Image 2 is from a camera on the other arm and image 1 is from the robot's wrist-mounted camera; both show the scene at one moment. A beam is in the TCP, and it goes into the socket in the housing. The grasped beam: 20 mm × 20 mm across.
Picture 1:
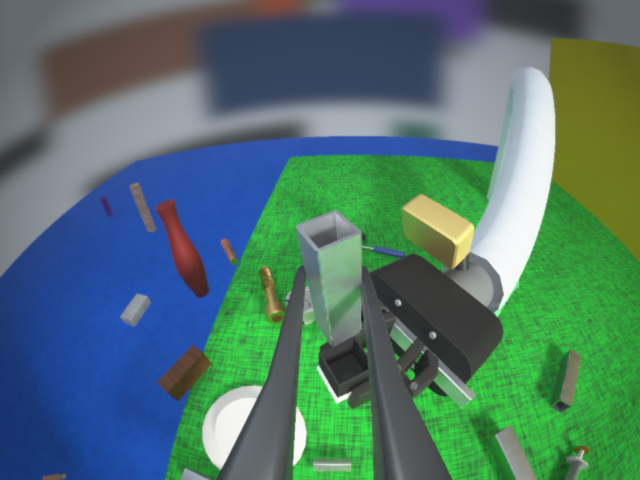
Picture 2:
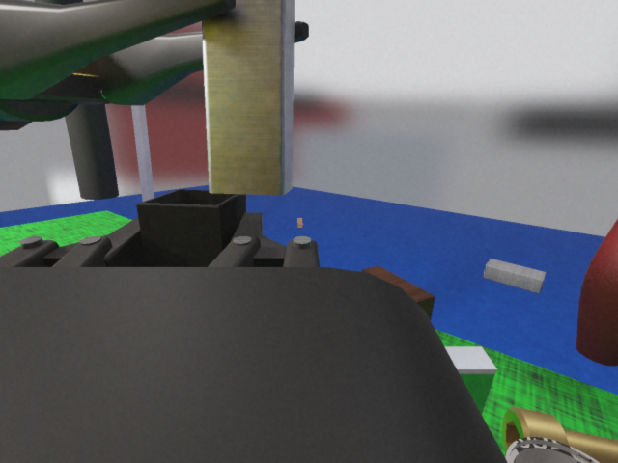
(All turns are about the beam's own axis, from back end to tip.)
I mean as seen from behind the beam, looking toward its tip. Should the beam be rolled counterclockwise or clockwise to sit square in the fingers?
Clockwise

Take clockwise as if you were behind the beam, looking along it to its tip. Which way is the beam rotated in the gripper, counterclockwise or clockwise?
Counterclockwise

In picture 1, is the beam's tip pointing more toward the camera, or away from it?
Away
